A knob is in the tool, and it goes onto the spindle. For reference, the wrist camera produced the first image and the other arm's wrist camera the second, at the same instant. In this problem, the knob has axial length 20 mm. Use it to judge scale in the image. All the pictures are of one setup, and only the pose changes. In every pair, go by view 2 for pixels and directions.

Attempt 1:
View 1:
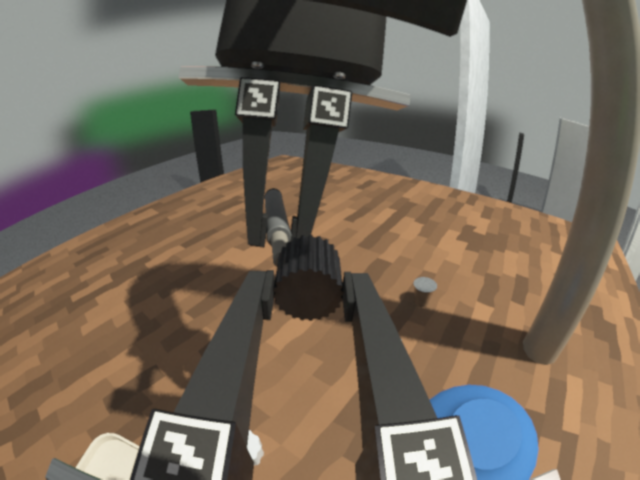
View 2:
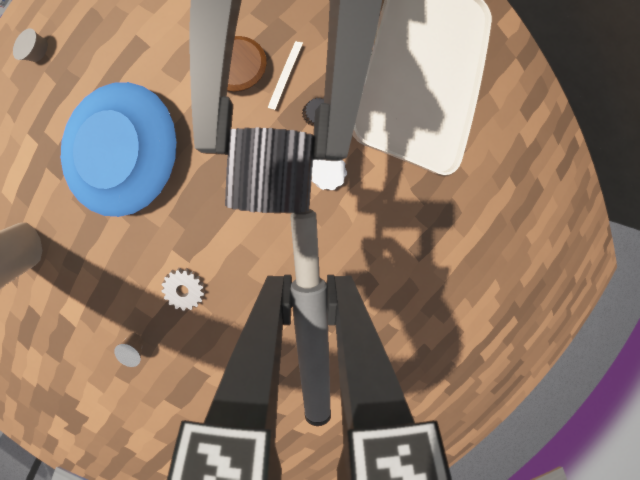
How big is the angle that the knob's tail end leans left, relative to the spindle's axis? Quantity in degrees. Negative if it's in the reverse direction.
-9
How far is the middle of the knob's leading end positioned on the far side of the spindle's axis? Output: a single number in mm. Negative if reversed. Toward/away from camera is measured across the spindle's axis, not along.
-1.3
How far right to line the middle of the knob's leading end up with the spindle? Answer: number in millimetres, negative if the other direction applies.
+9.8

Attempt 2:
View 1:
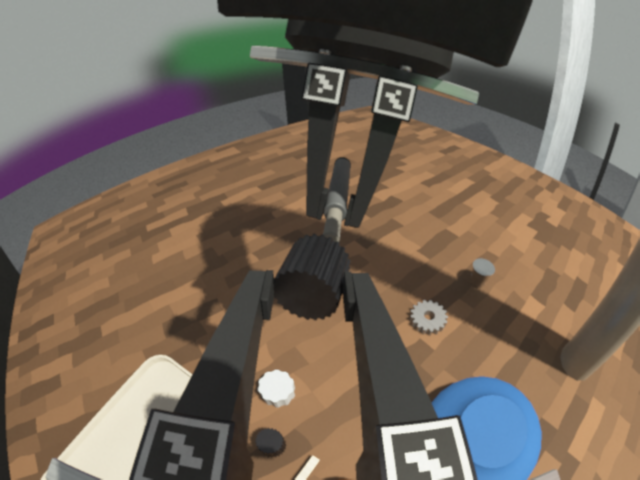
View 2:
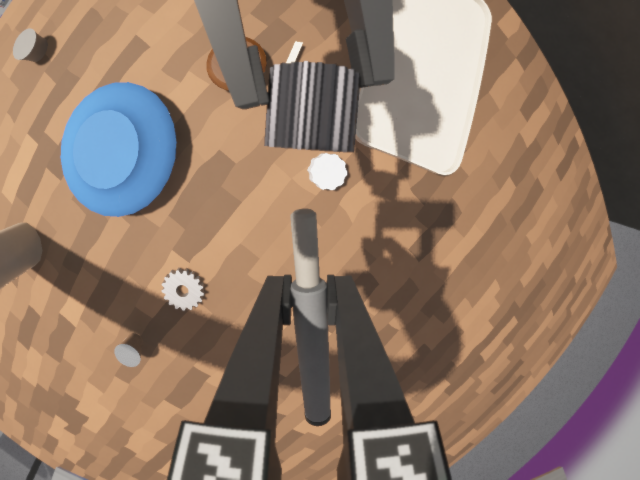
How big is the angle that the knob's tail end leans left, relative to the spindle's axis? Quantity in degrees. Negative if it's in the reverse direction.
-8
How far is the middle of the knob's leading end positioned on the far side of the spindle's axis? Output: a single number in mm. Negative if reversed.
-2.6
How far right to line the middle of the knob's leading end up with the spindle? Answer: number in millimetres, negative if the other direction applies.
-2.7

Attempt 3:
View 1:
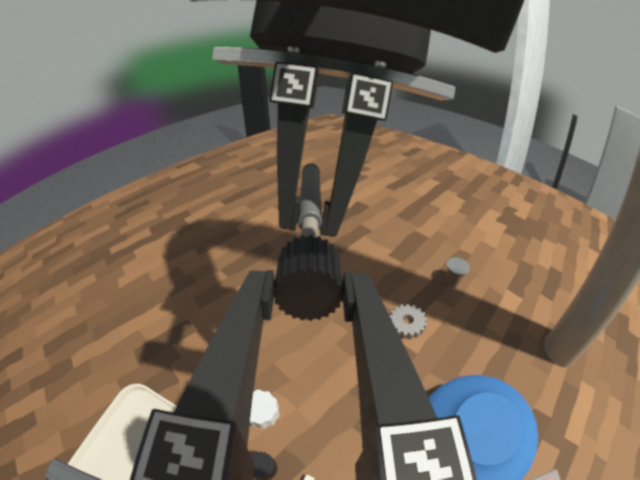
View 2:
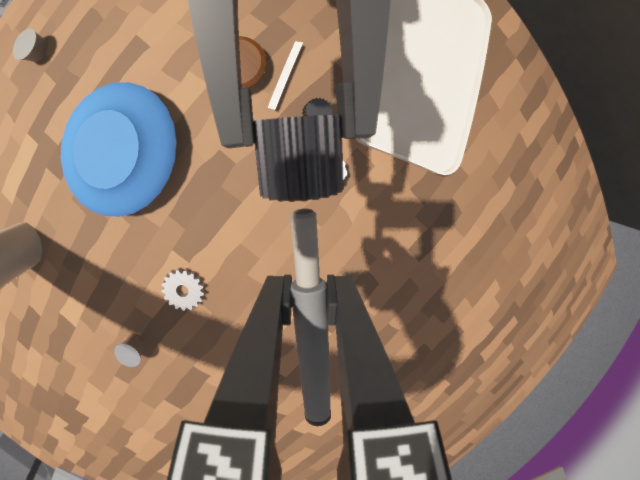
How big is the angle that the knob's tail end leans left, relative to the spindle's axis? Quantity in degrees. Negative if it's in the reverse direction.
0
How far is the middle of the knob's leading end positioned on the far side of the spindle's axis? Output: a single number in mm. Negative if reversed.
0.0
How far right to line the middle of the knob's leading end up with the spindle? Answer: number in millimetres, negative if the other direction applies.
0.0

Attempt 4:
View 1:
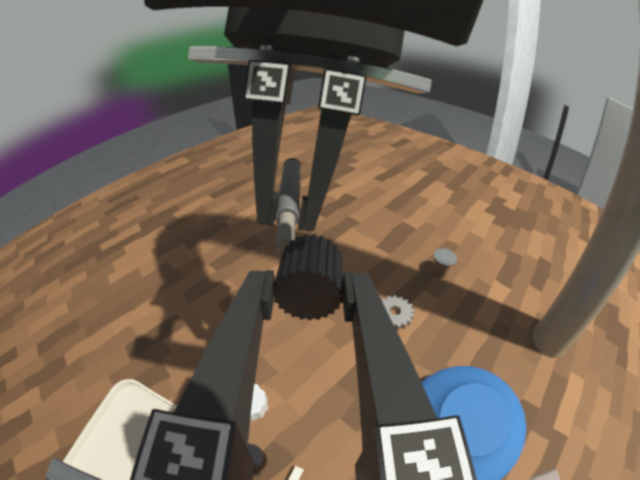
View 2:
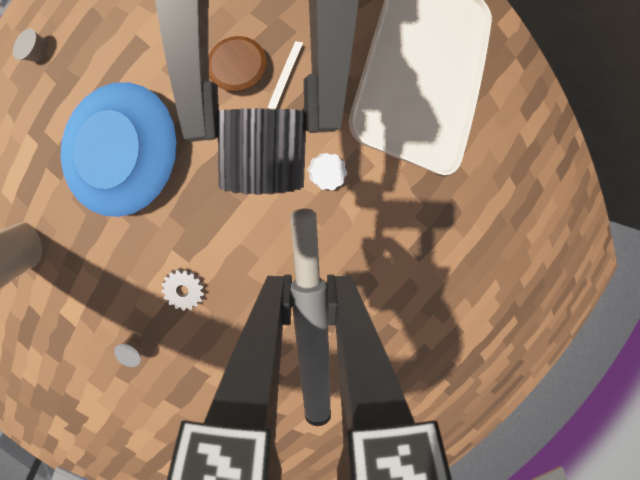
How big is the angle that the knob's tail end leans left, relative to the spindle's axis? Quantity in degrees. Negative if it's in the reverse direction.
-6
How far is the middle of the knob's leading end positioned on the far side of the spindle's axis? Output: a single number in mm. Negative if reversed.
-0.5
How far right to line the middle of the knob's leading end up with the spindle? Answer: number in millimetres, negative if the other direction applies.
+10.8

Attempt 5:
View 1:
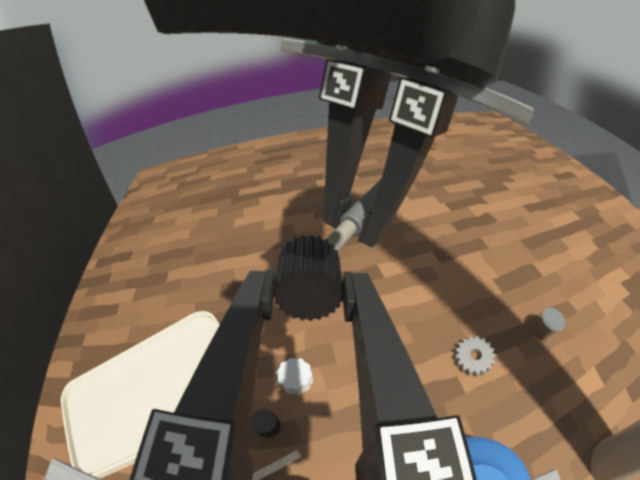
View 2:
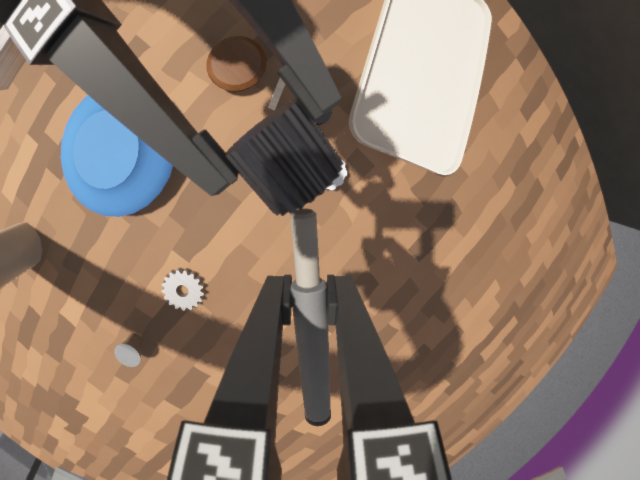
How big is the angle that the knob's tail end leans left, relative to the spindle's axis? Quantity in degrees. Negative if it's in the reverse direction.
+32
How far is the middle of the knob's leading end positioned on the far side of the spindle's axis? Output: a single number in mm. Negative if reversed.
-2.2
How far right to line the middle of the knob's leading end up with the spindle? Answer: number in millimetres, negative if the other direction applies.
-1.4
